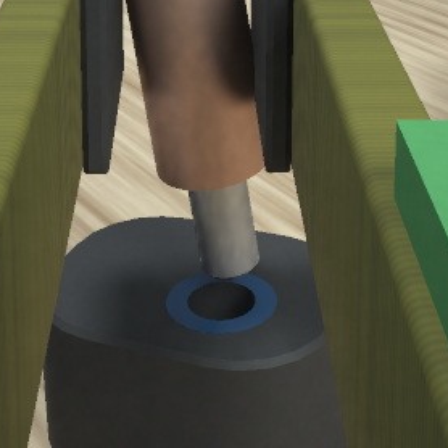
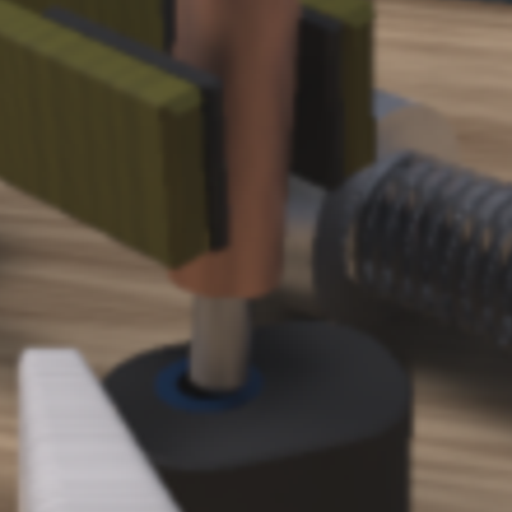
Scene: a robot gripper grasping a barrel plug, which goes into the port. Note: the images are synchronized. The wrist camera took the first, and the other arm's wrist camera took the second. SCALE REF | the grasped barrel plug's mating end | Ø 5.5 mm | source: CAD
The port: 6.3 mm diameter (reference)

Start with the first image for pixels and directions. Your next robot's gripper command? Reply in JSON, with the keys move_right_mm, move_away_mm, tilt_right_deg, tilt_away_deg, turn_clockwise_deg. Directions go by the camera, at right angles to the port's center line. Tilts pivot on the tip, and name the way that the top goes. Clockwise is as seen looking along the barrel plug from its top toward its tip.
{"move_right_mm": -1.0, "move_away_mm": -2.7, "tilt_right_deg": 7, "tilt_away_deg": 1, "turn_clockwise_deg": 0}
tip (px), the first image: (231, 268)
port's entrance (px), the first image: (221, 300)
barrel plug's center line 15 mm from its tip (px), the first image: (206, 121)
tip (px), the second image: (219, 383)
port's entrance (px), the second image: (208, 383)
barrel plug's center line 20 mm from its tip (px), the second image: (229, 181)
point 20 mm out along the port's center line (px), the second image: (202, 193)
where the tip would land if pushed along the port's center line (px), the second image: (219, 398)
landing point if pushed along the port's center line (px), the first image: (232, 284)
